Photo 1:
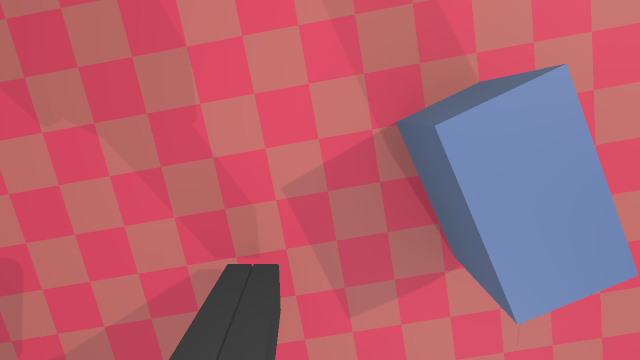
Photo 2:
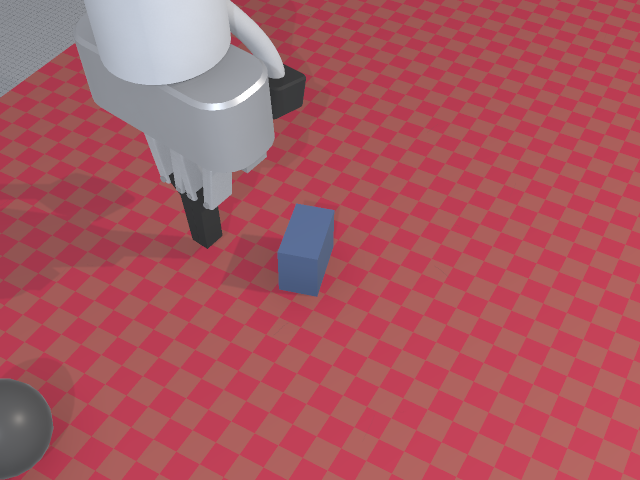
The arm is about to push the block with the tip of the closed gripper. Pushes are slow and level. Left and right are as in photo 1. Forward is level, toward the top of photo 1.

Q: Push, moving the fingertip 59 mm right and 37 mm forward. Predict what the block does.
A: It slides, and turns clockwise by about 25° (seen from above).

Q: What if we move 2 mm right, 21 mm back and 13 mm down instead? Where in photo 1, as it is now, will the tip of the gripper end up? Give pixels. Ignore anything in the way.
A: (270, 325)
